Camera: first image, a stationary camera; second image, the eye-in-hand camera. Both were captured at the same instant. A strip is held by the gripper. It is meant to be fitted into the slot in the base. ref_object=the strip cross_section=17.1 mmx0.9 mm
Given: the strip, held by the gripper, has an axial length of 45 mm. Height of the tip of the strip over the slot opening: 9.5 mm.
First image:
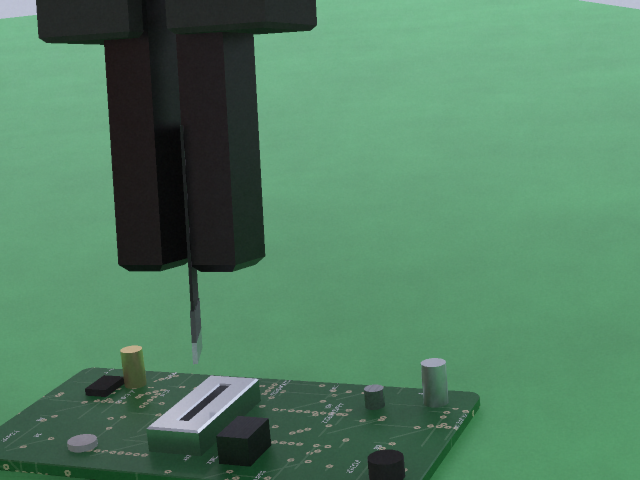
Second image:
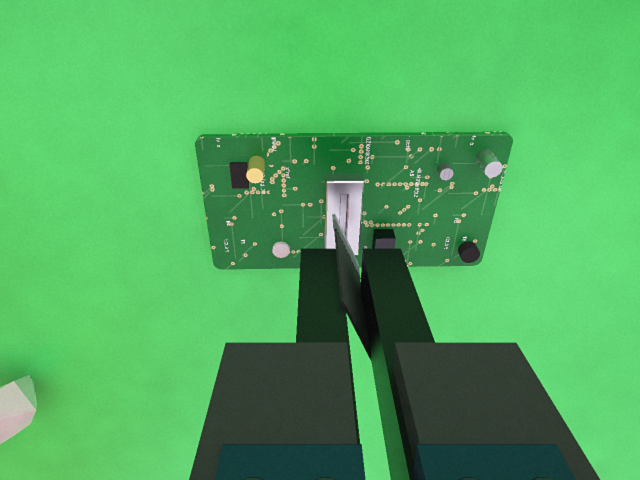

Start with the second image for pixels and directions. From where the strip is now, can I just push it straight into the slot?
Not yet. Swing the strip's rear end 9 degrees to the far side, pivoting on its tip. Roll it 24 degrees clockwise, as seen from its rear end. Then push it straight in.
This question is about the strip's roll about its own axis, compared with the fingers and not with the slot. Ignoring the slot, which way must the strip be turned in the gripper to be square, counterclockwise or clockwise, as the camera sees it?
It must be turned clockwise in the gripper.
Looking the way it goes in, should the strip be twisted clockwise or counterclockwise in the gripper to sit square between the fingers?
It should be twisted clockwise in the gripper.
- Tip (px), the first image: (197,355)
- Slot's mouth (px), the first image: (204,401)
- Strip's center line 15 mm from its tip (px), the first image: (193,278)
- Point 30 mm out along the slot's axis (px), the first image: (187,254)
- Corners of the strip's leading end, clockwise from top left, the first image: (197,347), (202,347), (197,364), (192,364)
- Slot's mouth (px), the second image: (343,221)
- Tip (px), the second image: (345,238)
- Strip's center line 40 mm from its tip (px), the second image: (356,320)
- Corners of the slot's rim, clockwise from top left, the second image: (341,195), (348,195), (345,245), (339,245)
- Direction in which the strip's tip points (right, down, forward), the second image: [0.00, -0.43, 0.90]
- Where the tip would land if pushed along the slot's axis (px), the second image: (342,221)
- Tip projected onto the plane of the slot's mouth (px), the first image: (203,401)
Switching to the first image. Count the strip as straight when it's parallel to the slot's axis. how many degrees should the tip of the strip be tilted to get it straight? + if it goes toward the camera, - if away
-9°
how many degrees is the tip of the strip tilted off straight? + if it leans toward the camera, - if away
+9°
